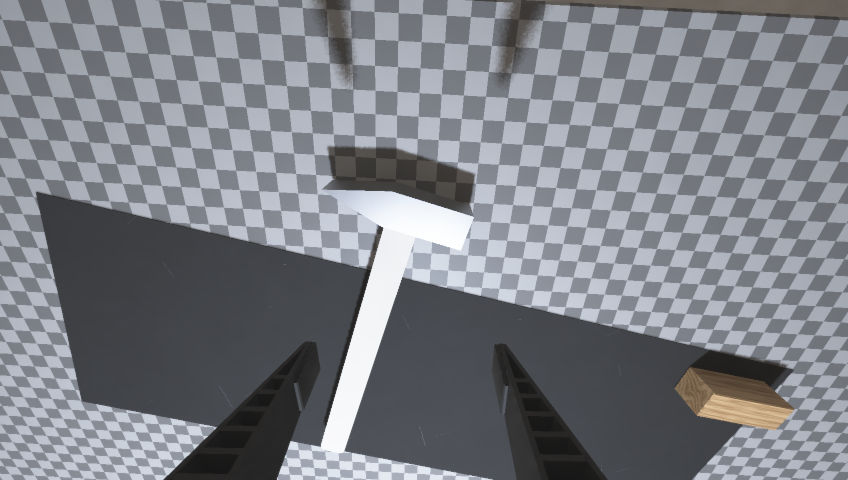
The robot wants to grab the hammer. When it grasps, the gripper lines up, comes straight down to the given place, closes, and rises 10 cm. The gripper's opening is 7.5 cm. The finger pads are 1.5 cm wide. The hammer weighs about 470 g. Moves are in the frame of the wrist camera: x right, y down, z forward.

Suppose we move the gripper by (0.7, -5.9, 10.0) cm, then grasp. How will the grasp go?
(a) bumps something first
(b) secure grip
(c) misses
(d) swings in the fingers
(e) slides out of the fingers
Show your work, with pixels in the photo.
Open fingertips: (370, 226) and (473, 227)
Their height above the table: 0.8 cm
Way in: clear.
The fingers overlap it by 1.8 cm from their tips.
Width at the pads: 6.2 cm
Once gripped, the pads press on it about 15° from head-on.
Weight: about 470 g
Center of mass: (403, 234), 1.5 cm horizontally from the middle of where it's gripped
The pads can hold that.
Answer: b

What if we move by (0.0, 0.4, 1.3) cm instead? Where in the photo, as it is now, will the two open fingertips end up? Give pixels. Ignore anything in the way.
(327, 354) and (487, 356)

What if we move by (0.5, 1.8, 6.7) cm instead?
(359, 347) and (478, 349)

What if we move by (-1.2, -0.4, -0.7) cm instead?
(283, 350) and (465, 353)

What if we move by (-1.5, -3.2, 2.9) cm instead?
(308, 274) and (452, 275)

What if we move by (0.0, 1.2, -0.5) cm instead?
(314, 389) and (495, 392)

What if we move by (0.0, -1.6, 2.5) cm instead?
(334, 306) and (482, 308)

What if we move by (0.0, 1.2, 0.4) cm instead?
(321, 378) and (490, 381)

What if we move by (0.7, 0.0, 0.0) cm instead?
(335, 355) and (509, 357)
